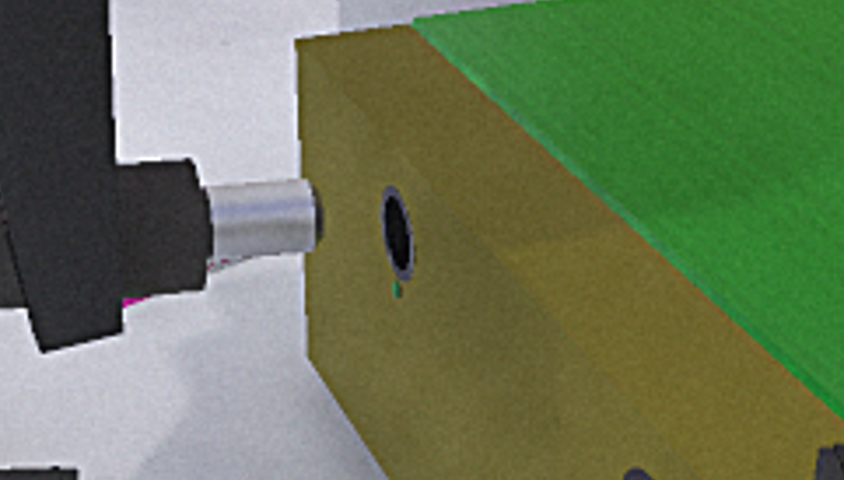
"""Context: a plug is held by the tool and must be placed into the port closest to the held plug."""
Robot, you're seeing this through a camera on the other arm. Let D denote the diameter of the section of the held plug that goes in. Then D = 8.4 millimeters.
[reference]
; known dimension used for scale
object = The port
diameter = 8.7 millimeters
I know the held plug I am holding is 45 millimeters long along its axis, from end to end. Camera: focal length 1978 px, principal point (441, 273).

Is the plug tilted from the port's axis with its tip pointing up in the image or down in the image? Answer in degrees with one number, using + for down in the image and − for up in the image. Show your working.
Tip at (318, 214)
20 mm back along its center line: (142, 229)
If it were straight, that would be at (146, 242)
The difference has a component of 14.0 px up in the image
At about 9.06 px/mm, that's 14.0 / 9.06 = 1.5 mm
Its tail end leans asin(1.5 / 20) = 4° that way, so its tip points down in the image
=> 4
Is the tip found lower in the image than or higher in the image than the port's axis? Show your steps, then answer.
Tip at (318, 214), port at (397, 233)
Gap along the axis ≈ 8.6 mm
Pushed straight in, it lands at (390, 202)
Its miss has a component of 32.2 px up in the image
Scale that way ≈ 8.72 px/mm
Offset = 32.2 / 8.72 = 3.7 mm
=> Higher
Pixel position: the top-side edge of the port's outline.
(391, 196)
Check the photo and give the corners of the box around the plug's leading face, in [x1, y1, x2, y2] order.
[313, 188, 324, 239]
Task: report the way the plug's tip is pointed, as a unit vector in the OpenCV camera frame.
[0.96, -0.09, 0.26]
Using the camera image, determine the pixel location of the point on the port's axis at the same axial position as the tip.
(325, 246)
